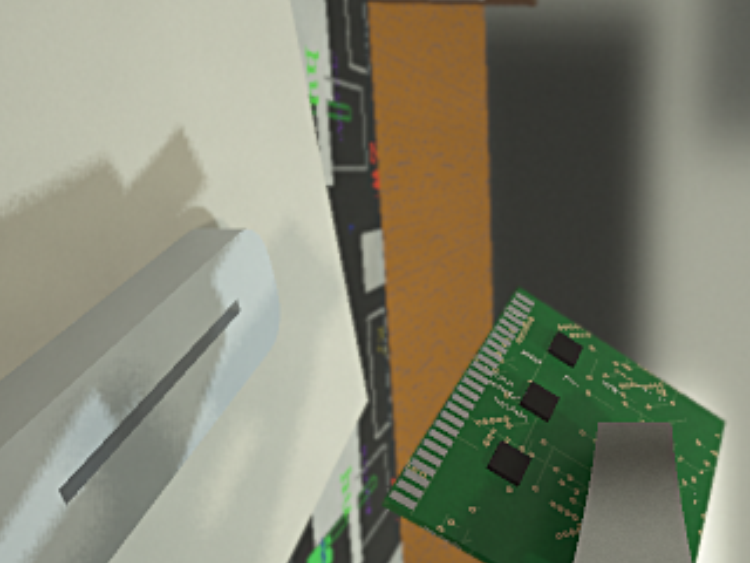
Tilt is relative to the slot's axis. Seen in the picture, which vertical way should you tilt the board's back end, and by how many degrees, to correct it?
Up, 31°
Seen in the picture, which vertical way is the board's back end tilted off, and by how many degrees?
Down, 31°
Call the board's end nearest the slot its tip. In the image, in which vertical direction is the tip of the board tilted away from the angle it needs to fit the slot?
Up
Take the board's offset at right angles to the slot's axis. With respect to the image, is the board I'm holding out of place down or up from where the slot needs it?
up
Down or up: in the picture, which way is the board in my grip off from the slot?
up
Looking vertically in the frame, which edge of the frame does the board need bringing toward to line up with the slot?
The bottom edge
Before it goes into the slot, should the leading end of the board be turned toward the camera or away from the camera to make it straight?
away
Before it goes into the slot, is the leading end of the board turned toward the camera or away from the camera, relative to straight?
toward
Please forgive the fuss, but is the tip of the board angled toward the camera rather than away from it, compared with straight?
Yes
